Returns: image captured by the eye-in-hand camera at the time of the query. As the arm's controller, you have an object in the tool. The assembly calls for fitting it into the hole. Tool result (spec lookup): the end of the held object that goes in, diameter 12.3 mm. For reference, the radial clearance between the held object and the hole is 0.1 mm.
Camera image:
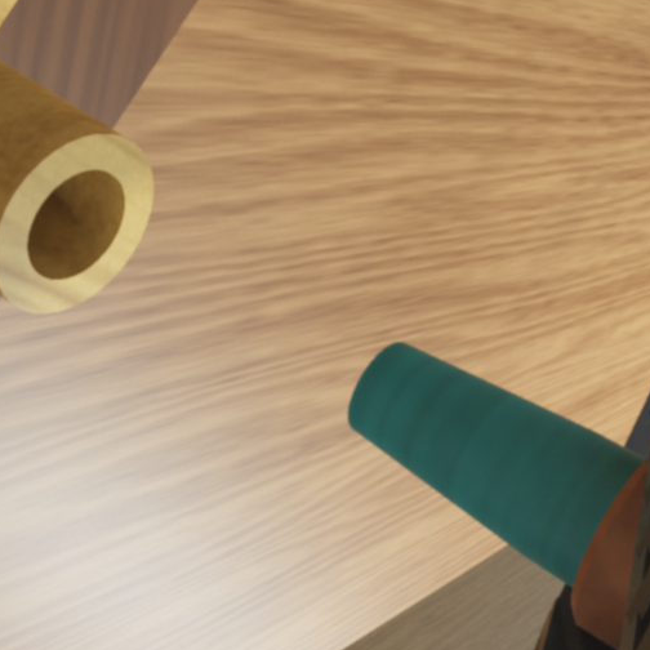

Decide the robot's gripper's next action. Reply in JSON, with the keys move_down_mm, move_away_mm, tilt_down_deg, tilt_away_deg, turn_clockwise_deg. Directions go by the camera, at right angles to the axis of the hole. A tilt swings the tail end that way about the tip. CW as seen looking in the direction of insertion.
{"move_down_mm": 3.0, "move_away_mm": -1.8, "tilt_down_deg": 2, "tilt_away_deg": 1, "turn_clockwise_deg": 0}
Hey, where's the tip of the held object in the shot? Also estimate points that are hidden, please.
(380,386)
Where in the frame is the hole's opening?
(77,225)
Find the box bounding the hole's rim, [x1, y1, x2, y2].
[27, 169, 124, 279]
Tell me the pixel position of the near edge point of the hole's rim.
(42,203)
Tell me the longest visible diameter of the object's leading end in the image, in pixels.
101
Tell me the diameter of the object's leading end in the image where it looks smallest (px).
42
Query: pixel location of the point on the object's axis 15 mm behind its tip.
(514,466)
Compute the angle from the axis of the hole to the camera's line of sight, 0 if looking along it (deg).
51
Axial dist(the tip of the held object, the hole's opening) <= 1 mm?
No
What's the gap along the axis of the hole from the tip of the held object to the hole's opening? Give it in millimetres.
37 mm
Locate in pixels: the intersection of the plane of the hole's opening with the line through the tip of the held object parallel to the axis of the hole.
(104,207)
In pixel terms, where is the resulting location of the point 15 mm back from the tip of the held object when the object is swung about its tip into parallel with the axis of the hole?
(512,472)
